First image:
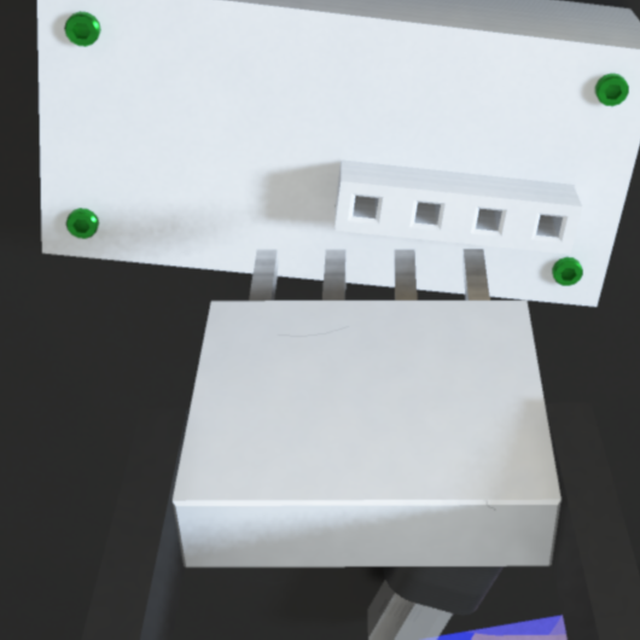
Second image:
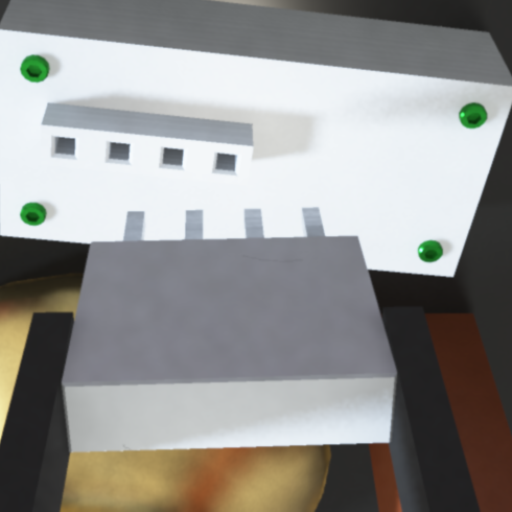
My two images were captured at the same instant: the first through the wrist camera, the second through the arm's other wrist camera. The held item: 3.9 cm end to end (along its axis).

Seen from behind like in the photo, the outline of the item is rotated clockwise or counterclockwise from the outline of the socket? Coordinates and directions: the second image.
counterclockwise

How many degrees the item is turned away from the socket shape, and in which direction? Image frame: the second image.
8° counterclockwise

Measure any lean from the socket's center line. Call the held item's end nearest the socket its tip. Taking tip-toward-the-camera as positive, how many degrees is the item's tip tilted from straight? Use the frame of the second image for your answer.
-8 degrees

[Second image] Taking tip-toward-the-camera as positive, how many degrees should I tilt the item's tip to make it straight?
8 degrees

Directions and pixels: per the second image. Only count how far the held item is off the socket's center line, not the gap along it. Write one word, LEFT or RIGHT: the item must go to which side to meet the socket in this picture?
LEFT

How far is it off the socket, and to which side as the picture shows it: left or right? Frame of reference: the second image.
12 mm to the right

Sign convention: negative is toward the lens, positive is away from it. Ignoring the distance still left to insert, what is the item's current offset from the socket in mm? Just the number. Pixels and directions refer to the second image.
1
